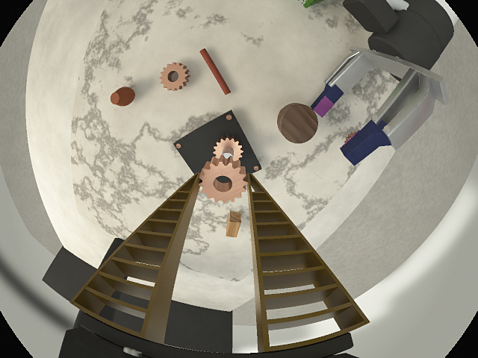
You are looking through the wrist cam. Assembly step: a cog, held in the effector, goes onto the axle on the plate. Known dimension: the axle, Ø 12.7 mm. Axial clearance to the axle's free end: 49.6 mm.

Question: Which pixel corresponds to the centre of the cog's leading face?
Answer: (223, 175)
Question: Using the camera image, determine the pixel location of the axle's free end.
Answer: (227, 158)
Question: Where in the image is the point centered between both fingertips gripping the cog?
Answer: (223, 177)
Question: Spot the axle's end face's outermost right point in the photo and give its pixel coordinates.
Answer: (233, 159)
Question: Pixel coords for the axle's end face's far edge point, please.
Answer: (226, 164)
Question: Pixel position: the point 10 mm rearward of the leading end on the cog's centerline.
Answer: (223, 182)
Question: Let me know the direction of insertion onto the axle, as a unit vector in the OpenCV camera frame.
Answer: [-0.01, -0.51, 0.86]
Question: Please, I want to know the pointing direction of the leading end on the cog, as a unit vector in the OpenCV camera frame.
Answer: [-0.01, -0.51, 0.86]
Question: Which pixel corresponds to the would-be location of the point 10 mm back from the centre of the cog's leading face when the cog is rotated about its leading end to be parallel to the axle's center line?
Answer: (222, 182)
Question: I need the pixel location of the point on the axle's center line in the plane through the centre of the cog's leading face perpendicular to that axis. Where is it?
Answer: (223, 184)
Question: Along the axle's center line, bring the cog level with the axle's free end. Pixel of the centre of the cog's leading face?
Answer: (227, 151)
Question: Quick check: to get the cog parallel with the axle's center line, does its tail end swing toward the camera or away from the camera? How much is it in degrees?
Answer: 0 deg
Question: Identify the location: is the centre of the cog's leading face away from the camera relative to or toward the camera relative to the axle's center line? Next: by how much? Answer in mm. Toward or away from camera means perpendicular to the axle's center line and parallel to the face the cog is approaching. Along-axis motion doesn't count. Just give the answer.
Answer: toward, 7.8 mm
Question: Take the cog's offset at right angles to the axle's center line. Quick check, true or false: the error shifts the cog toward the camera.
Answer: True
